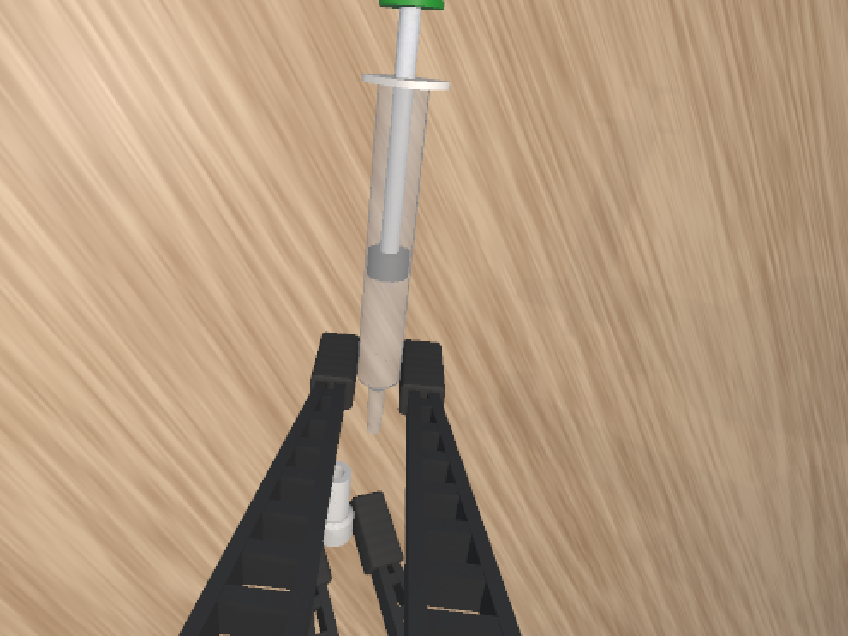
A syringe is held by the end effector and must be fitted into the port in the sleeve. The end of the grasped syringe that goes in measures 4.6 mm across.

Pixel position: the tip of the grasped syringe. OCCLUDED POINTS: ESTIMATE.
(373, 429)

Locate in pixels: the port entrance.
(336, 471)

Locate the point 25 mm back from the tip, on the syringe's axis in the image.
(380, 348)

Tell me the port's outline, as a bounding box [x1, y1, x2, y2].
[327, 465, 344, 478]

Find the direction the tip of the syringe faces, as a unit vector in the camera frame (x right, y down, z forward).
[-0.06, 0.93, 0.36]

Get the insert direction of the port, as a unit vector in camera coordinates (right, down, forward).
[-0.06, 0.91, 0.40]

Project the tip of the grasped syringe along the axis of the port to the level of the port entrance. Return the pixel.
(369, 478)

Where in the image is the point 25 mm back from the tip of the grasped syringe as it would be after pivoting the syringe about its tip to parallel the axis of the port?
(380, 350)

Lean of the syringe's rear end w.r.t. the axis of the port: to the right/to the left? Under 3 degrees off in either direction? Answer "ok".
ok

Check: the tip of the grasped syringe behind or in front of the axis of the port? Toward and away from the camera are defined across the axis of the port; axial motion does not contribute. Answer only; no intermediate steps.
In front

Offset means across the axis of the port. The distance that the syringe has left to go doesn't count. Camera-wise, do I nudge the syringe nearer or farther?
farther

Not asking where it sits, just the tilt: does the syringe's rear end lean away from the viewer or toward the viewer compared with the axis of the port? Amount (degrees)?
3 degrees away

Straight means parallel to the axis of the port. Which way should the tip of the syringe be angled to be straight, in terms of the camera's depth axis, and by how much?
Away from the camera, 3°
